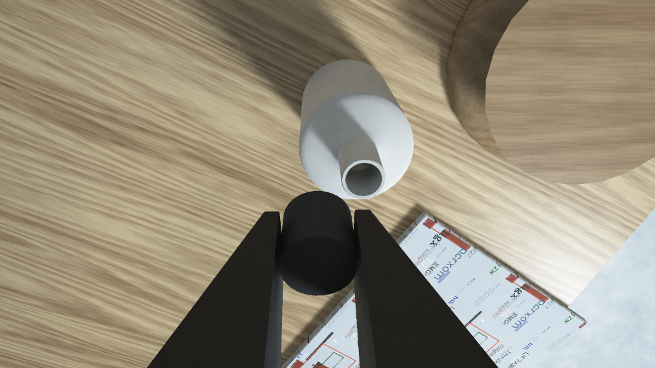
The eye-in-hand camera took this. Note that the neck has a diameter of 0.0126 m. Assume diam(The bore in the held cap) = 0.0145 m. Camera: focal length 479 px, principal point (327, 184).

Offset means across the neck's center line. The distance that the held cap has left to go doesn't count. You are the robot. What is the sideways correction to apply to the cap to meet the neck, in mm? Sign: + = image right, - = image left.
+13.8 mm

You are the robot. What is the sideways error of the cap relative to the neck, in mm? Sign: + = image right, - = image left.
-13.8 mm

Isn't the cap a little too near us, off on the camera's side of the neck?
No

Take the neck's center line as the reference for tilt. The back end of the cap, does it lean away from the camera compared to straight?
Yes
